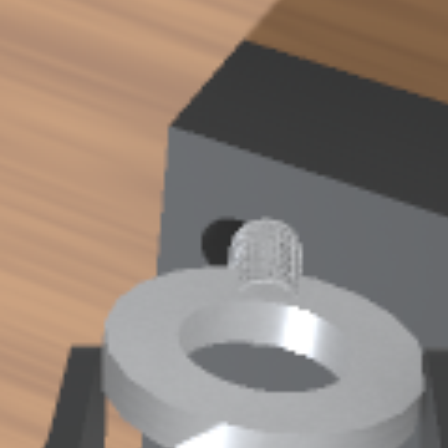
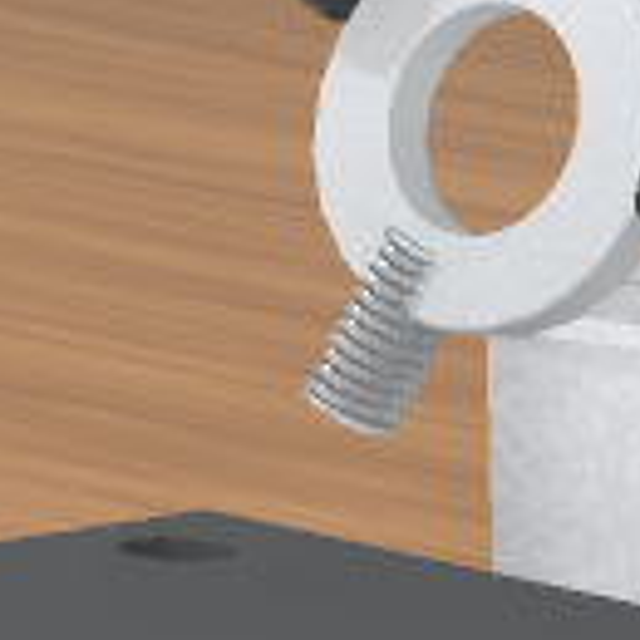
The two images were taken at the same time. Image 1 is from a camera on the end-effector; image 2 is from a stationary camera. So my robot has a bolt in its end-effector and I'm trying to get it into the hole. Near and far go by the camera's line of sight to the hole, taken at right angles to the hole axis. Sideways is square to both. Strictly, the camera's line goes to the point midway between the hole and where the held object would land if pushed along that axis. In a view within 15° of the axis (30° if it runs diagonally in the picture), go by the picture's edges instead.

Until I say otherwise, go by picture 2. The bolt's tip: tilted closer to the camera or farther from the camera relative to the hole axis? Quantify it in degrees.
farther, 5 degrees
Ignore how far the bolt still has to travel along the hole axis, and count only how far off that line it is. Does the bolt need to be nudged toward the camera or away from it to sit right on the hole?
Toward it
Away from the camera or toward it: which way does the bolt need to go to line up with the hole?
toward
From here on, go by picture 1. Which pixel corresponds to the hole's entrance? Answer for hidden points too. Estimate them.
[236, 251]
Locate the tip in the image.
[265, 250]
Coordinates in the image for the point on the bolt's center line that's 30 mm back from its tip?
[262, 395]
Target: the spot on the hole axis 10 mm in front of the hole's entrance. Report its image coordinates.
[201, 299]
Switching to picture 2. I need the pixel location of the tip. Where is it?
[346, 413]
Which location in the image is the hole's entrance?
[176, 549]
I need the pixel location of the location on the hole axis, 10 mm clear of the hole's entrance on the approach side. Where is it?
[186, 418]
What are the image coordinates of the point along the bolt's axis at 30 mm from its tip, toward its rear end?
[536, 57]
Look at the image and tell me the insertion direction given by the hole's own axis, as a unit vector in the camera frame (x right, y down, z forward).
[-0.03, 0.94, 0.33]
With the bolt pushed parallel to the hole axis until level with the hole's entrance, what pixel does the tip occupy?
[334, 550]
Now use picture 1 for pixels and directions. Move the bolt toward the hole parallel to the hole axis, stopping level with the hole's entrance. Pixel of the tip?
[301, 199]
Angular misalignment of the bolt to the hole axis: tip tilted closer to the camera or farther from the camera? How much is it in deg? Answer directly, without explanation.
farther, 18 degrees
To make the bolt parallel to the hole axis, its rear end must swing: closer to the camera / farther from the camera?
farther
